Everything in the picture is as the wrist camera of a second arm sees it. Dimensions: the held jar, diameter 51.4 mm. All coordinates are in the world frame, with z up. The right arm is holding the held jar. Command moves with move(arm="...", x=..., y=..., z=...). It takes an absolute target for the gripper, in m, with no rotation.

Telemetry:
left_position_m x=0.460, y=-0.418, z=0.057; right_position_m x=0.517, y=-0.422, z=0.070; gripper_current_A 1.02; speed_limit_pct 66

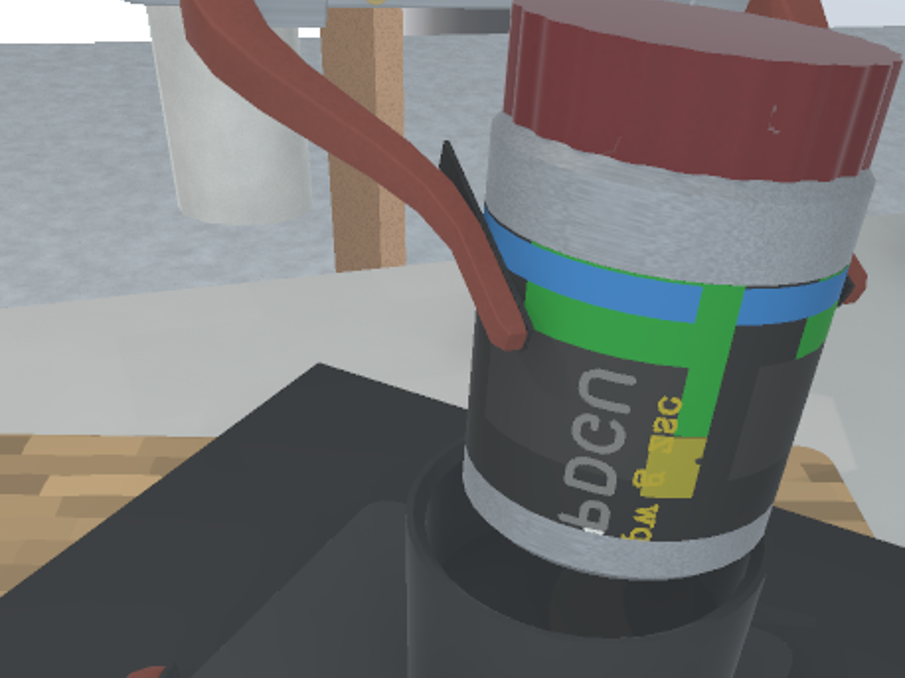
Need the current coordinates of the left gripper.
x=0.460, y=-0.418, z=0.057
